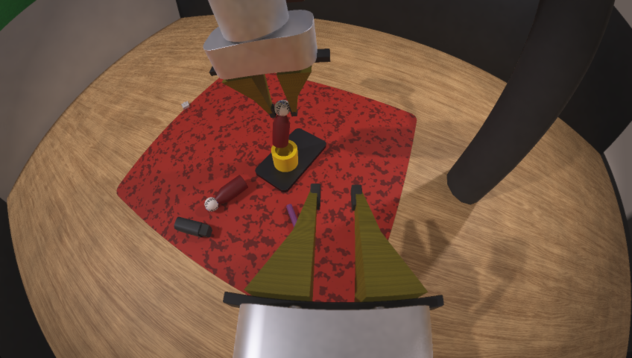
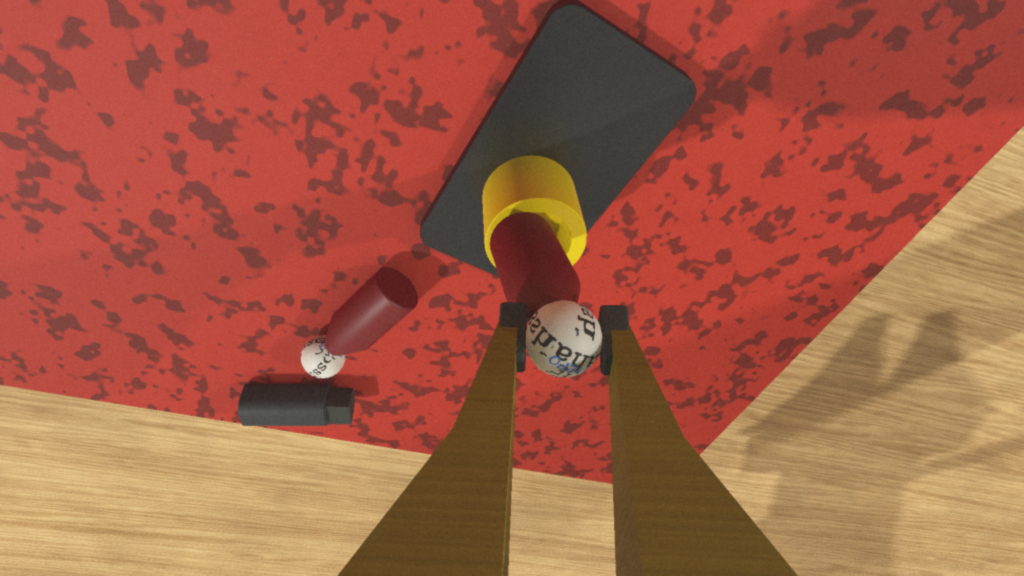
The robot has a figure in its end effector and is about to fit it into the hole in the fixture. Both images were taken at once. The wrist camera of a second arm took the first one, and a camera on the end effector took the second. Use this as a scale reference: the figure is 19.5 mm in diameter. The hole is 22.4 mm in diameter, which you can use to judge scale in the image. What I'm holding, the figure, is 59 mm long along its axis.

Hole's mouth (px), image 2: [536, 242]
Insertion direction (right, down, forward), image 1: [-0.03, 0.54, 0.84]
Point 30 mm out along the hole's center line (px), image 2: [546, 307]
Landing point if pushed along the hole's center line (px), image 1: [280, 145]
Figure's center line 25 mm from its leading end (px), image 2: [539, 283]
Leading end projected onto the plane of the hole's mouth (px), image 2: [520, 230]
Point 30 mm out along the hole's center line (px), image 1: [281, 131]
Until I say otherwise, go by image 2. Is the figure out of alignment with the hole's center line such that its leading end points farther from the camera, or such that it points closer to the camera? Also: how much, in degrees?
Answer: 8° farther
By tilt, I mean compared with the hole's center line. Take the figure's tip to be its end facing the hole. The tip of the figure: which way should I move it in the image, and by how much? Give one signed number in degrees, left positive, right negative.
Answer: -8°
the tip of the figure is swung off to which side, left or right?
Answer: left
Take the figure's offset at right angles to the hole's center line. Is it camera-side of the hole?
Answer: Yes.
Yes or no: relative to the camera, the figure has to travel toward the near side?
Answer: No
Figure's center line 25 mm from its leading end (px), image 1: [281, 126]
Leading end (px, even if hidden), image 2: [521, 241]
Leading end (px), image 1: [280, 143]
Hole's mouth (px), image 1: [284, 149]
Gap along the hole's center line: 5.4 mm
